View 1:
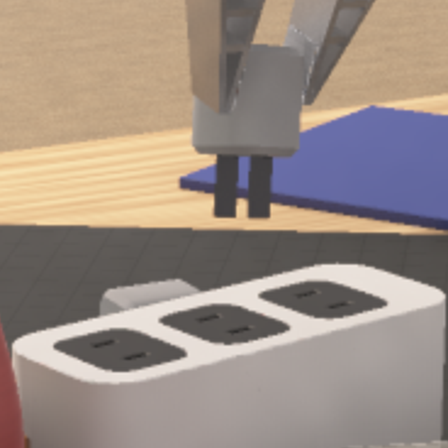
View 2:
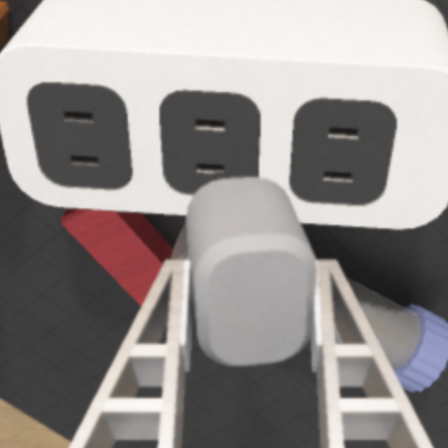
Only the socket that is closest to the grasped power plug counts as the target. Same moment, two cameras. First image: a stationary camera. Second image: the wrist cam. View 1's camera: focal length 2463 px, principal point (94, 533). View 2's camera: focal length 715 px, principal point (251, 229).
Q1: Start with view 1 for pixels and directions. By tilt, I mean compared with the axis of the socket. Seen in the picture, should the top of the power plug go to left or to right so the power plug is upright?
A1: left

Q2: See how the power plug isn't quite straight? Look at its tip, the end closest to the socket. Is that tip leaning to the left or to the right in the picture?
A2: Left

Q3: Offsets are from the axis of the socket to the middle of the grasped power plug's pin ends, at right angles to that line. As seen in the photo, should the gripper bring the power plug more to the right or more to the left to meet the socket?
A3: It should bring it more to the left.

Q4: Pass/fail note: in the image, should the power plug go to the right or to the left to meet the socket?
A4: To the left

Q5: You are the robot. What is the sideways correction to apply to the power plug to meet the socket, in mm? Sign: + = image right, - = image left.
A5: -4 mm

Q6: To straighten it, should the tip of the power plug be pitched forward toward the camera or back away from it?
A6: The tip should be pitched back away from the camera.

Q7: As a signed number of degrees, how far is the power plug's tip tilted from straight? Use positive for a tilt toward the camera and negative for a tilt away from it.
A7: +15°

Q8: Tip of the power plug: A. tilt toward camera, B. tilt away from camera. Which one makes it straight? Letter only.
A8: B

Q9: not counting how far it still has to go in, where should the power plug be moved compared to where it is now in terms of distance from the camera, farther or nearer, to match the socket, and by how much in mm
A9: nearer, 6 mm

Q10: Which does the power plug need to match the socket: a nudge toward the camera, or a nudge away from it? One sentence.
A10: It needs a nudge toward the camera.

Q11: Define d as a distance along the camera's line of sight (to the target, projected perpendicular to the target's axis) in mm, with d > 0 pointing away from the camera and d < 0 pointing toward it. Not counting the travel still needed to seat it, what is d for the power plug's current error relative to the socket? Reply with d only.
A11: 6
